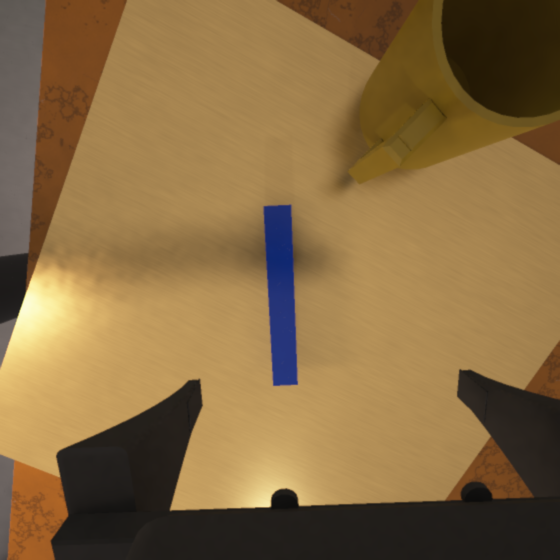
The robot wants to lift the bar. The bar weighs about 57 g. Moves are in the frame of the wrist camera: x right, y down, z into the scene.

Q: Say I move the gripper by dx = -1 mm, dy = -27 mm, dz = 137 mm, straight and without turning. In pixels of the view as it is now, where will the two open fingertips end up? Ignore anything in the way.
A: [244, 296] and [357, 291]

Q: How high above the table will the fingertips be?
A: -5 mm

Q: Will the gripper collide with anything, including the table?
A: Yes
